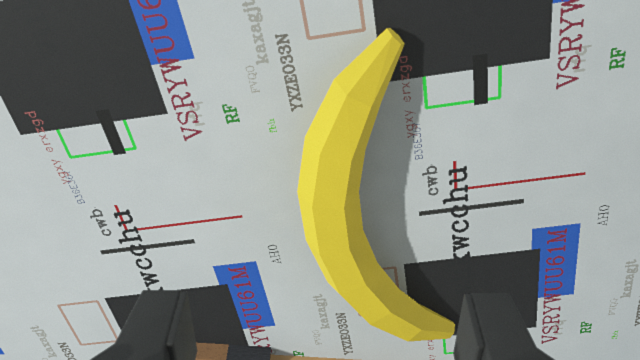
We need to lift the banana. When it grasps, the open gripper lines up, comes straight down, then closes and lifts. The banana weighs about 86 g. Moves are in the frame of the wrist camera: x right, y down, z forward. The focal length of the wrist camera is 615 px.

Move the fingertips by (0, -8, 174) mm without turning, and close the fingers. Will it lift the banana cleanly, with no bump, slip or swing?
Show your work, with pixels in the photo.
Open fingertips: (261, 228) and (381, 229)
Their height above the table: 6 mm
Way in: clear.
The fingers overlap it by 20 mm from their tips.
Width at the pads: 33 mm
Once gripped, the pads press on it about 5° from head-on.
Weight: about 86 g
Center of mass: (357, 229), 11 mm horizontally from the middle of where it's gripped
The pads can hold that.
Answer: Yes
